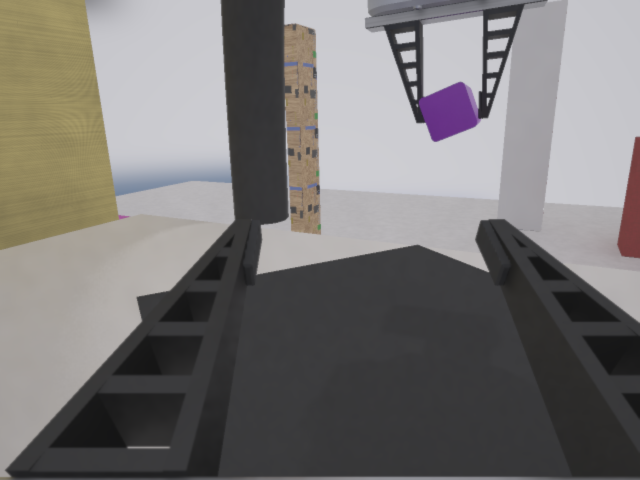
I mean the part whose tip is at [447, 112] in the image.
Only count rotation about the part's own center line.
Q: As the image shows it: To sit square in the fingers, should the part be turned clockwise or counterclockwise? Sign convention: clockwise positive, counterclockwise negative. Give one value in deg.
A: 18.4
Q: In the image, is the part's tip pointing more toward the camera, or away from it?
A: Toward
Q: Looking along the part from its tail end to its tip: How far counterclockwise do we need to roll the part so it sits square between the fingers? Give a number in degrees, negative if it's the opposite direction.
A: 18.4
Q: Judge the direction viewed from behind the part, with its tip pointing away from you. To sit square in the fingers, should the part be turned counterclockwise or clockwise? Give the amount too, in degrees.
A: Counterclockwise, 18.4 degrees
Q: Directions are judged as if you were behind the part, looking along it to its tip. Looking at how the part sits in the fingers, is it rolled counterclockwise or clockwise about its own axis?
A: Clockwise
